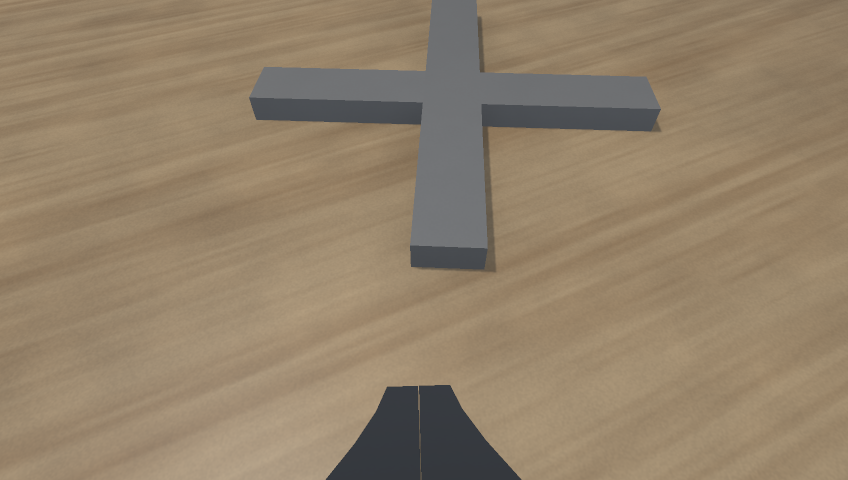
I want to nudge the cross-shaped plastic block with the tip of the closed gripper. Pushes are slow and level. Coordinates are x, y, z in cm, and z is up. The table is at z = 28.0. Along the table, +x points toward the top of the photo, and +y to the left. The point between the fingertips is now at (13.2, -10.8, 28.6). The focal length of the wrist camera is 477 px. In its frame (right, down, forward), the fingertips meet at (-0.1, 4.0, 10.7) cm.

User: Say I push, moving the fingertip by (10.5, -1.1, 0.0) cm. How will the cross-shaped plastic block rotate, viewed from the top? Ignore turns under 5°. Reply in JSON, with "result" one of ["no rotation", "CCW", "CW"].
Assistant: {"result": "no rotation"}

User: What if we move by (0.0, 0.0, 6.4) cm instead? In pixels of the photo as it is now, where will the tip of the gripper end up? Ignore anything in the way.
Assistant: (414, 232)

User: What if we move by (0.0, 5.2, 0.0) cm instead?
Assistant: (188, 419)
